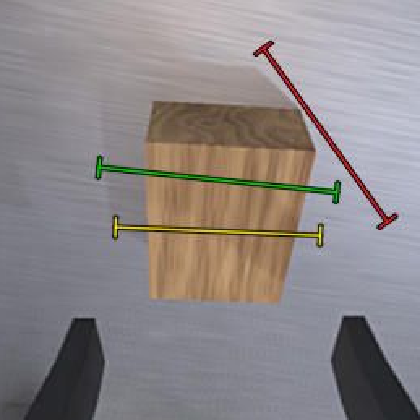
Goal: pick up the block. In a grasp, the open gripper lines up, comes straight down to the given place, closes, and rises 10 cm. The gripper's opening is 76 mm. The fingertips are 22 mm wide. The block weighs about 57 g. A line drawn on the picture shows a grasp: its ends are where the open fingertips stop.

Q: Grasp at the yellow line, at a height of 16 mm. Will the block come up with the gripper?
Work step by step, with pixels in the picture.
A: Open fingertips: (115, 227) and (320, 235)
Way in: clear.
The fingers overlap it by 14 mm from their tips.
Width at the pads: 49 mm
Once gripped, the pads press on it head-on.
Weight: about 57 g
Center of mass: (220, 208), 9 mm horizontally from the middle of where it's gripped
The pads can hold that.
Answer: Yes
